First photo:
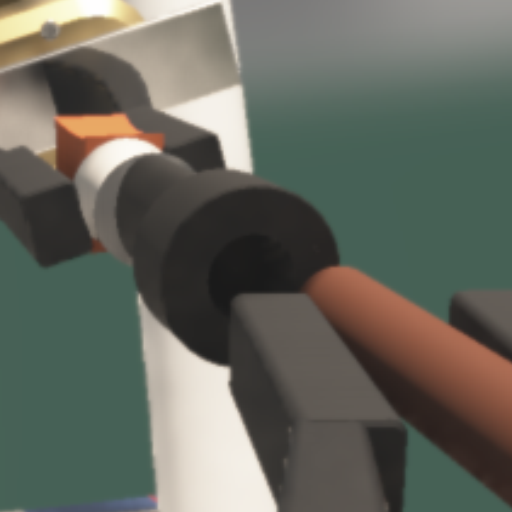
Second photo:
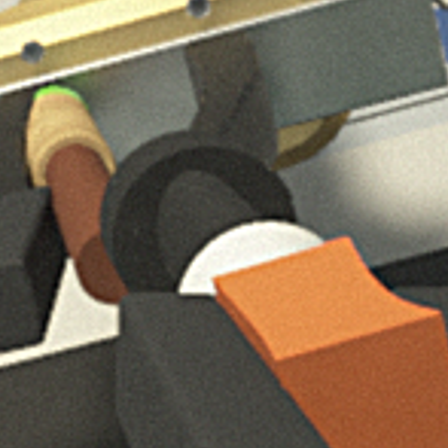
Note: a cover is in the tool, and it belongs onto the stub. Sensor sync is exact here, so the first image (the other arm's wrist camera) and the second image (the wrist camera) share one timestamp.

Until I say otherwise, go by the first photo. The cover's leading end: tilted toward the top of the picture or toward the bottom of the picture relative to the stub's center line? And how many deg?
0°

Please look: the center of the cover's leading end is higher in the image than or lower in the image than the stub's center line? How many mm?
higher, 3.8 mm

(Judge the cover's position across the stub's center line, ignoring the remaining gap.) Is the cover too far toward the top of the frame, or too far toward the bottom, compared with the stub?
Too far toward the top

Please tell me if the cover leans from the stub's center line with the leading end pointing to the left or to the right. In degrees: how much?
right, 2°

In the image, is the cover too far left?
Yes

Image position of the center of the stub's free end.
[335, 308]

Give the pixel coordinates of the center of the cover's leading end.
[251, 279]

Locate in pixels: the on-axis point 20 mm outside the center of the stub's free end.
[280, 269]

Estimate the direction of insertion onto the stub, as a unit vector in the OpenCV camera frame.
[0.15, 0.26, -0.95]

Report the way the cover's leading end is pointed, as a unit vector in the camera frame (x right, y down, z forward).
[0.18, 0.25, -0.95]

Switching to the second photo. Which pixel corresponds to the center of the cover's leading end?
[186, 216]

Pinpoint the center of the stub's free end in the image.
[115, 267]

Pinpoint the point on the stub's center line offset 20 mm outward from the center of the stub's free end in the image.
[133, 308]

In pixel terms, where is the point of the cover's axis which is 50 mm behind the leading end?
[277, 323]

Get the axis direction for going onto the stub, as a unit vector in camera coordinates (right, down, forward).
[0.03, -0.25, 0.97]

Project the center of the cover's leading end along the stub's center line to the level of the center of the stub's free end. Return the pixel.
[185, 215]

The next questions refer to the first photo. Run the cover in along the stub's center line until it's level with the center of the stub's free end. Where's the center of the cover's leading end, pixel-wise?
[253, 280]

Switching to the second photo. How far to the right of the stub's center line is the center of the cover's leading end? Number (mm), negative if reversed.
8.5

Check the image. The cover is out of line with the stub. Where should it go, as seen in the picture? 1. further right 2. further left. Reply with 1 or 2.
2
